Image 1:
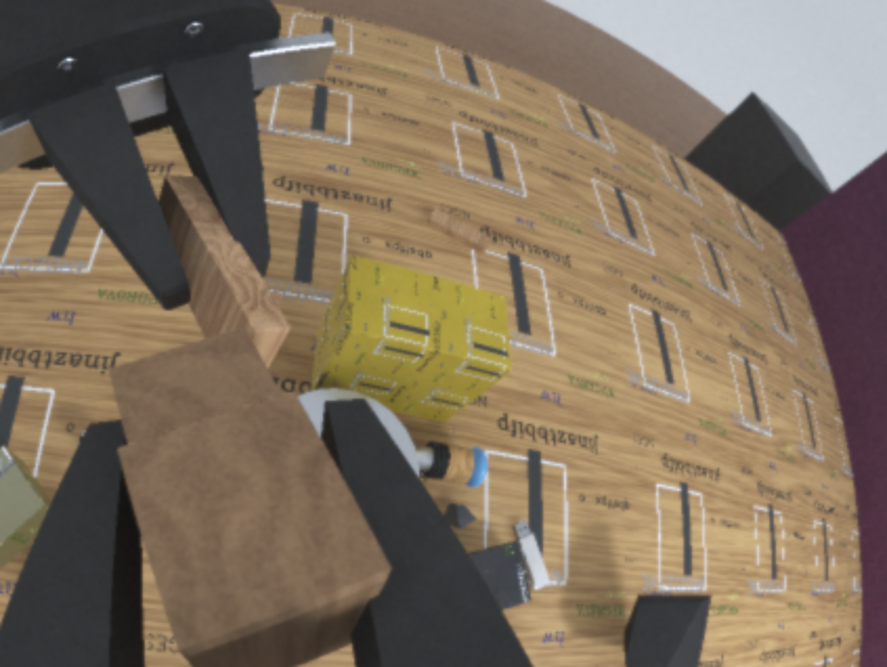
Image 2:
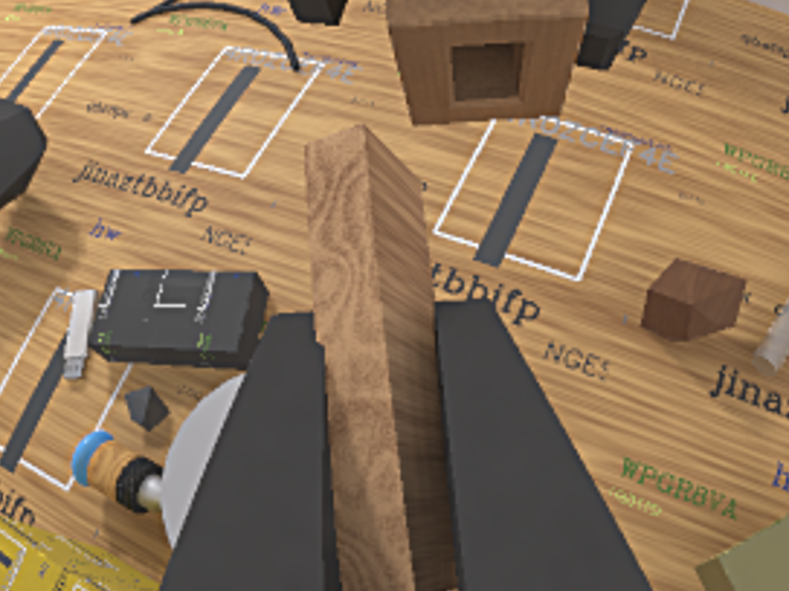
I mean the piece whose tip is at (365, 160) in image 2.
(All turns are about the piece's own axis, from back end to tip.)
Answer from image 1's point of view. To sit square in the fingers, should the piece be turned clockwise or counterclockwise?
Counterclockwise
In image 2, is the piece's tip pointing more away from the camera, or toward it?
Away
